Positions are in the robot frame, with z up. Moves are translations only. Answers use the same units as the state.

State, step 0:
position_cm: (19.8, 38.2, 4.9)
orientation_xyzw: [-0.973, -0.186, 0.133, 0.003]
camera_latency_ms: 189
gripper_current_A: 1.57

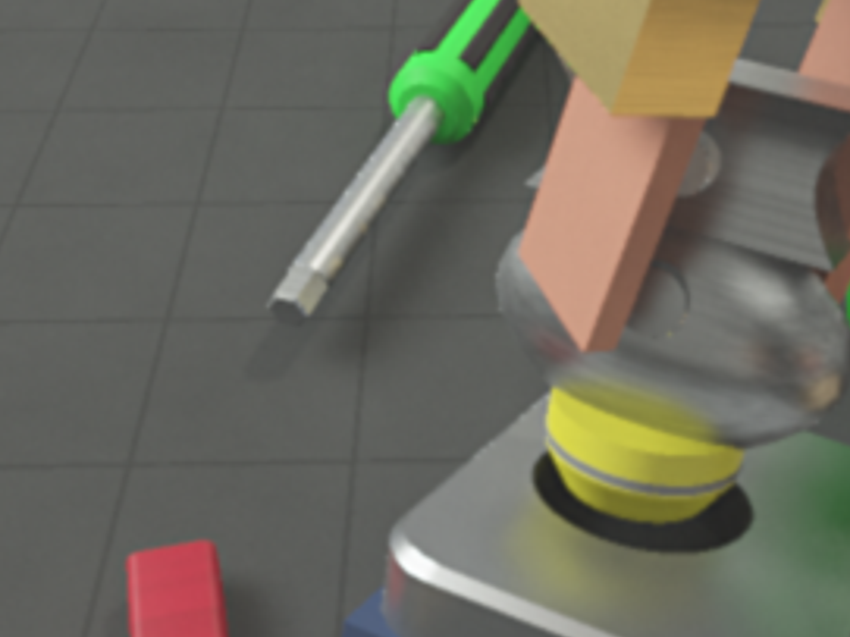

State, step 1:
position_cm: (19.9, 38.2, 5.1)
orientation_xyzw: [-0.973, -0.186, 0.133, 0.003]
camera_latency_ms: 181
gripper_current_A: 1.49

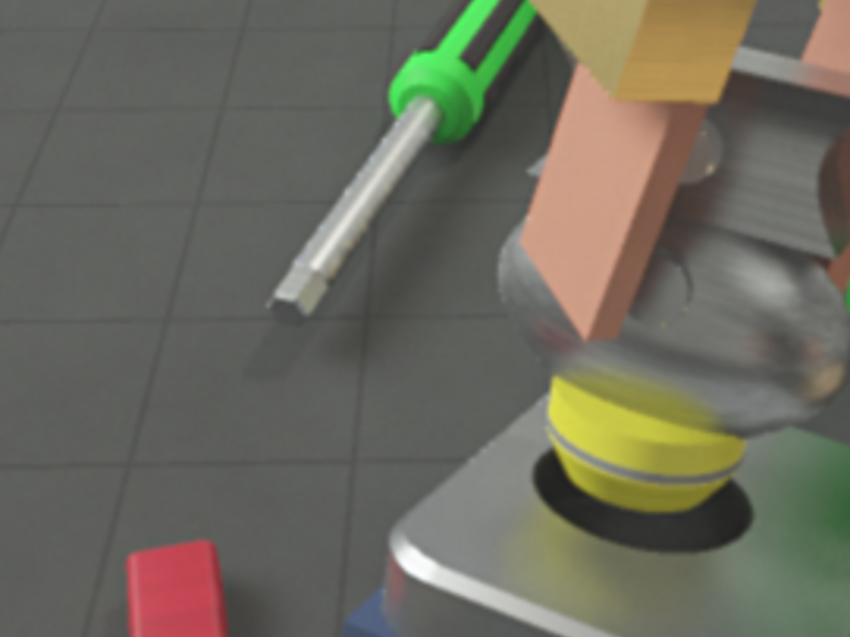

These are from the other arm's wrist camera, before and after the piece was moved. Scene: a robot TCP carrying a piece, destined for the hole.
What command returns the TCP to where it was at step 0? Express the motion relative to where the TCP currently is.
(-0.1, 0.0, -0.2)
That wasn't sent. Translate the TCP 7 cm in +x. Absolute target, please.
(26.9, 38.2, 5.1)
